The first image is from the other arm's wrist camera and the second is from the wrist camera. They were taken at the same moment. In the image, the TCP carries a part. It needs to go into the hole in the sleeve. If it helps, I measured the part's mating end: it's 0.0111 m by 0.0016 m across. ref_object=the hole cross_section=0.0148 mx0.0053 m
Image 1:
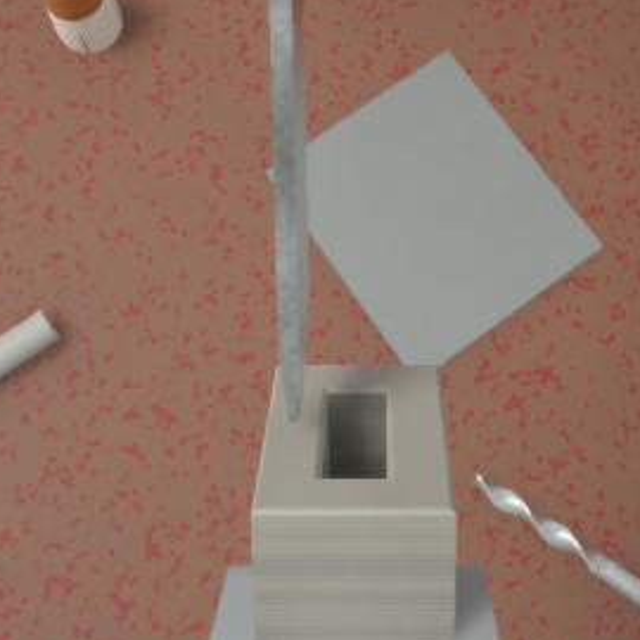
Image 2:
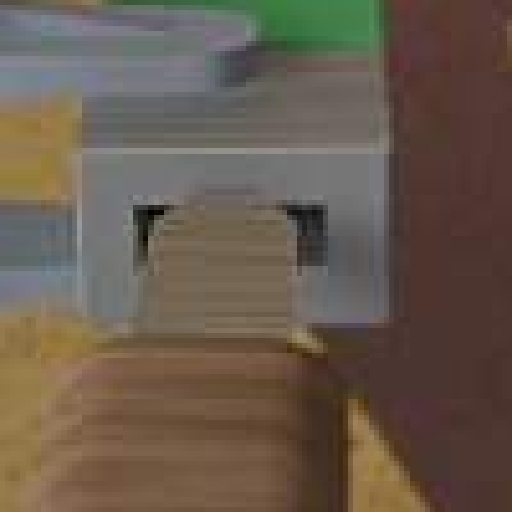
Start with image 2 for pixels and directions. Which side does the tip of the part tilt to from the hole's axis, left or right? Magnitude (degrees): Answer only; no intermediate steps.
1° right
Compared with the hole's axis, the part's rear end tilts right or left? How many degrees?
1° left
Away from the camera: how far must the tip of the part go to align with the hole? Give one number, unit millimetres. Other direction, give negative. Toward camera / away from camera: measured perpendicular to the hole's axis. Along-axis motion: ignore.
5
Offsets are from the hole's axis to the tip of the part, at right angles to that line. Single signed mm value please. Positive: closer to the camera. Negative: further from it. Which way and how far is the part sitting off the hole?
5
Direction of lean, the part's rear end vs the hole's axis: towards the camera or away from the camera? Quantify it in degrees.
0°
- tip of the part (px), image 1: (296, 408)
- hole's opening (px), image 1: (356, 428)
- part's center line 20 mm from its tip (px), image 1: (291, 187)
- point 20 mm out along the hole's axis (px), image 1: (355, 208)
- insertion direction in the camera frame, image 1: [0.00, 0.96, 0.28]
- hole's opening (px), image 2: (233, 239)
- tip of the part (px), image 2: (229, 191)
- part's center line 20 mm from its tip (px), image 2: (216, 303)
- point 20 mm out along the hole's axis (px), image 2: (228, 353)
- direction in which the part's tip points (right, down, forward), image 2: [0.06, -0.39, 0.92]
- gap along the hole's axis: 2 mm
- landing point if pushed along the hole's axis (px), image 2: (230, 181)
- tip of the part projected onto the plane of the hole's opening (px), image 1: (296, 429)
